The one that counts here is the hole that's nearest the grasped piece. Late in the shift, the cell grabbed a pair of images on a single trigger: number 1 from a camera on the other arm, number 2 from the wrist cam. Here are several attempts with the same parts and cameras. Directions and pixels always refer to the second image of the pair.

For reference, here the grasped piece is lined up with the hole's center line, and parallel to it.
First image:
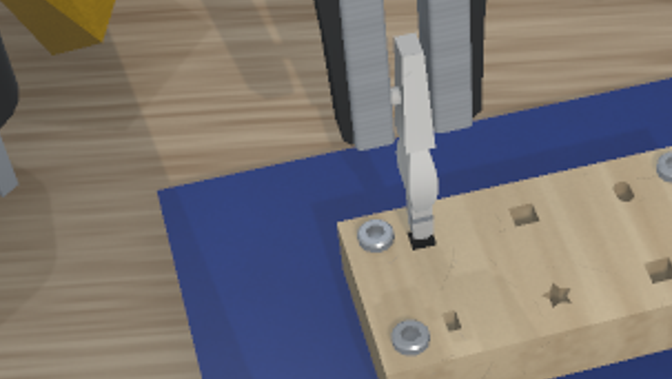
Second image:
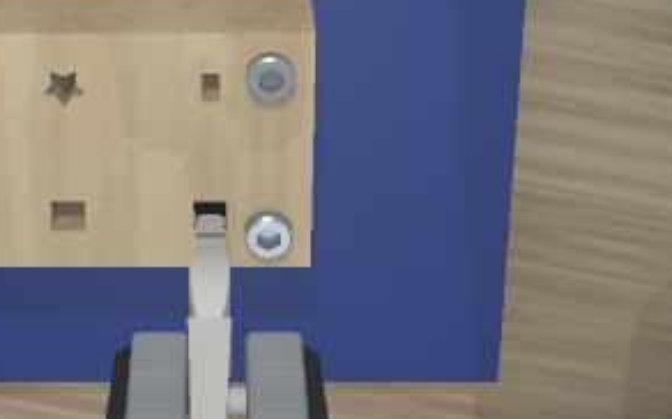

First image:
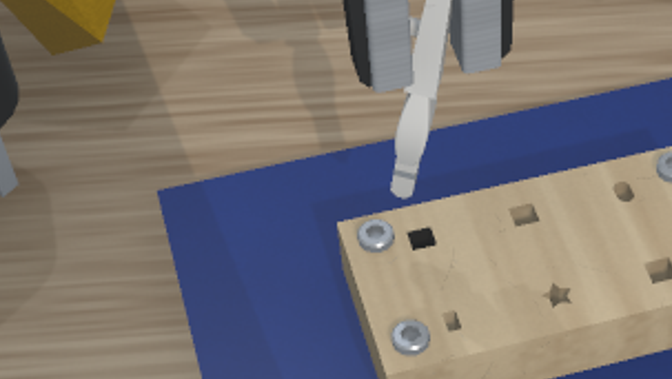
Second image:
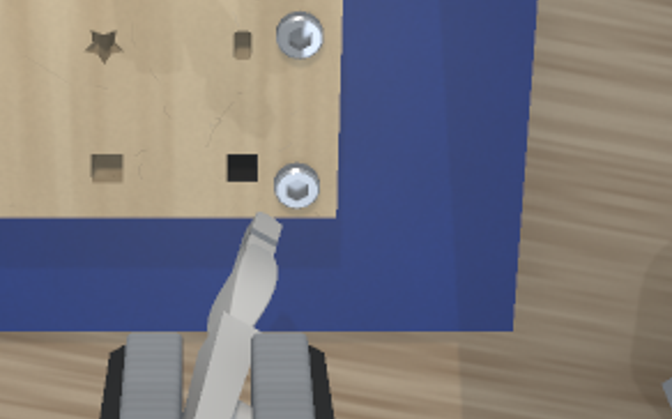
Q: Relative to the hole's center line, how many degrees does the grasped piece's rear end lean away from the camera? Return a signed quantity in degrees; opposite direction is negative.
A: 0

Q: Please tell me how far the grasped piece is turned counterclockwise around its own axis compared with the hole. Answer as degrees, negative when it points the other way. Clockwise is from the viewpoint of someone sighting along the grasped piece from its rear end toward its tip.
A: -26
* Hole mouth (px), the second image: [241, 168]
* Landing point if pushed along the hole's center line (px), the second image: [263, 167]
